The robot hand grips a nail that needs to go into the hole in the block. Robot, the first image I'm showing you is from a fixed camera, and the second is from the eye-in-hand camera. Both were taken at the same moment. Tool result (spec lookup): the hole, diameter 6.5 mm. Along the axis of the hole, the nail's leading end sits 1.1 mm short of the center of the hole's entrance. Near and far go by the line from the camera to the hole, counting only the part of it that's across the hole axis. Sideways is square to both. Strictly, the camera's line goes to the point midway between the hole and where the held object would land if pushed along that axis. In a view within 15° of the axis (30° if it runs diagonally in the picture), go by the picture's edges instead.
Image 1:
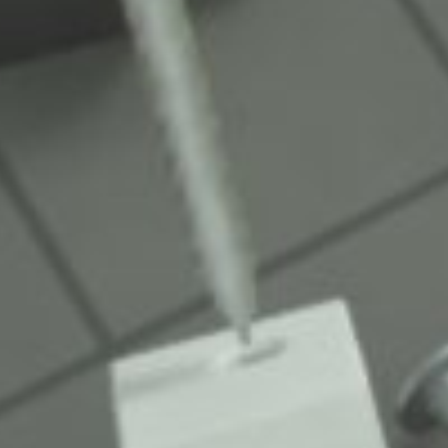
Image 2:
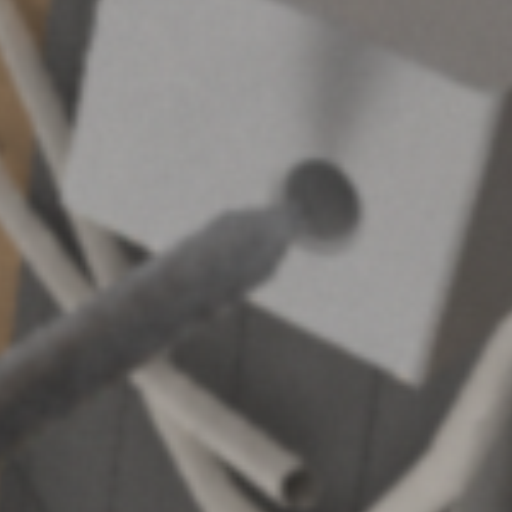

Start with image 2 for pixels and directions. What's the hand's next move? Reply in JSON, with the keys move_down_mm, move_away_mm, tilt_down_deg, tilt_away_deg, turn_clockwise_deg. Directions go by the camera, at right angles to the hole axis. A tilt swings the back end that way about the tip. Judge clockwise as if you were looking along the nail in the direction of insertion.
{"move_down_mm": 0.2, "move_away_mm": 0.0, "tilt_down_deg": 0, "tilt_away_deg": 0, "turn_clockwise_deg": 0}
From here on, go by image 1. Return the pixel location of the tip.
(247, 344)
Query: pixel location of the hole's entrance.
(250, 353)
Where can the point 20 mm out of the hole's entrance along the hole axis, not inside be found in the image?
(200, 171)
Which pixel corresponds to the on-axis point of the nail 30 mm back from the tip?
(171, 70)
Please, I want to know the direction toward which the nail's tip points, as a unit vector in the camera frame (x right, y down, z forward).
[0.22, 0.95, 0.24]
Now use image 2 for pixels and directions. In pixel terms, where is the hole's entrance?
(316, 204)
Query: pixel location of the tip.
(306, 206)
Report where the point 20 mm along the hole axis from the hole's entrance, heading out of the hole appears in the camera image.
(168, 302)
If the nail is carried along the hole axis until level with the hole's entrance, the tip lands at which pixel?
(314, 201)
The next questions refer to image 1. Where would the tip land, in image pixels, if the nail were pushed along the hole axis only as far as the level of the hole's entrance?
(249, 354)
